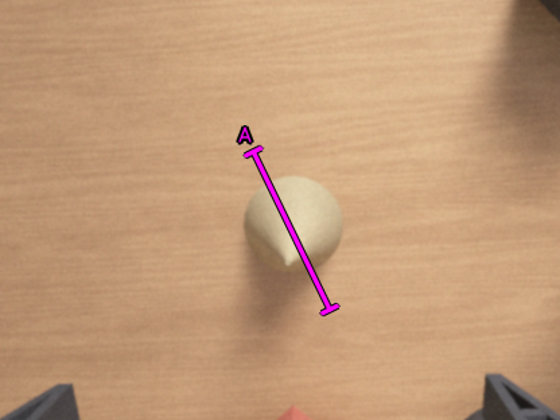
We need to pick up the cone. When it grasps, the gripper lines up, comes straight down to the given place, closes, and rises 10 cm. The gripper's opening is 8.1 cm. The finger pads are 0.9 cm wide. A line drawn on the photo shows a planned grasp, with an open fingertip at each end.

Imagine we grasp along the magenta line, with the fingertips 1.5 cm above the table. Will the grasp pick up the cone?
Yes.
